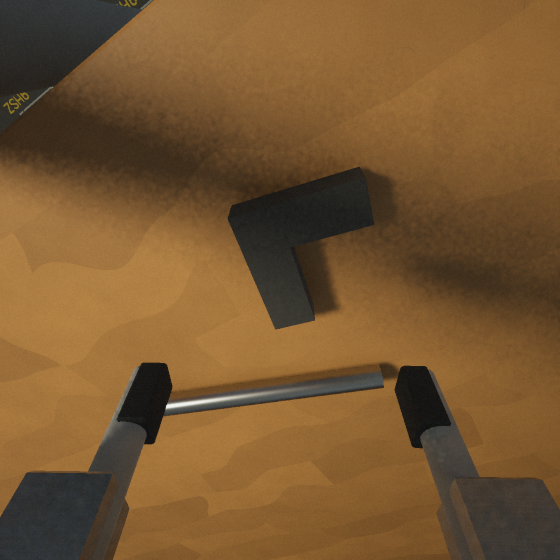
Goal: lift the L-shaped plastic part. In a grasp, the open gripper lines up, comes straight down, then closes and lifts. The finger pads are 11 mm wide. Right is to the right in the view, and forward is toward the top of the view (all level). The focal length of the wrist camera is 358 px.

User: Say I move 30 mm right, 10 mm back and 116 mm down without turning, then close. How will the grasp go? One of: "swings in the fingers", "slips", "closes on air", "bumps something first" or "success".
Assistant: bumps something first
